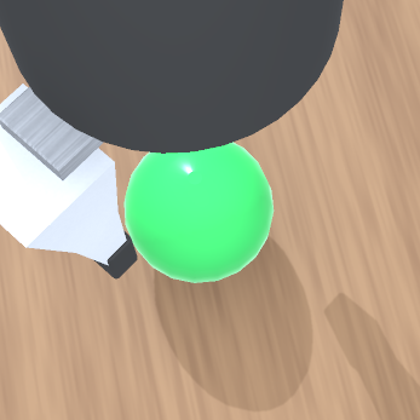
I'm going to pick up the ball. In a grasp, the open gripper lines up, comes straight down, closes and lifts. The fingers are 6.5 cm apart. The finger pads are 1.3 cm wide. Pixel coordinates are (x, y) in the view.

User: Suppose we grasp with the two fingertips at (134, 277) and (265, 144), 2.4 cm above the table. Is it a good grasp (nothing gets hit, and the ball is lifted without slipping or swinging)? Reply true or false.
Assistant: true
